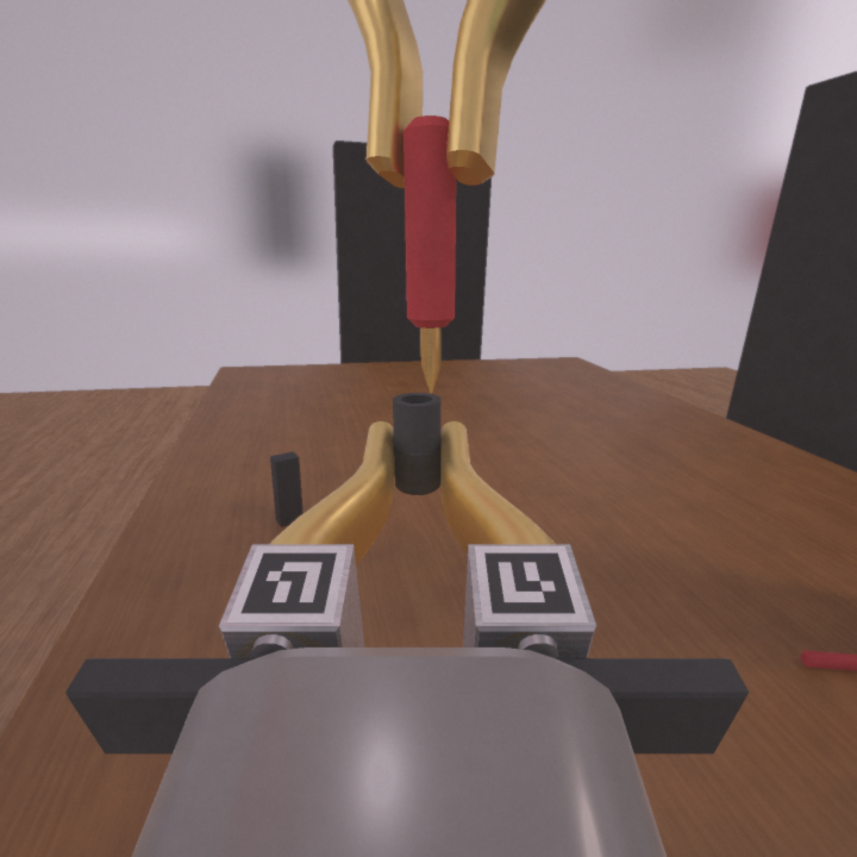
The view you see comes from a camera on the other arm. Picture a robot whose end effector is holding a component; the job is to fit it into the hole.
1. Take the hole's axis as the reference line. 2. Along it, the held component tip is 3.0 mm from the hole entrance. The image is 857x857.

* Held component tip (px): (431, 392)
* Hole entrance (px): (416, 399)
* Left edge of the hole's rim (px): (401, 399)
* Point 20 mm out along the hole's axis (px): (415, 317)
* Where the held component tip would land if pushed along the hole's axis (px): (431, 404)

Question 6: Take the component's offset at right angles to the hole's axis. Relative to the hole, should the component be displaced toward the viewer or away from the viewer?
Away from the viewer

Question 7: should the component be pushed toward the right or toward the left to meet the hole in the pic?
toward the left

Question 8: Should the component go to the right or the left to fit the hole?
It should go to the left.
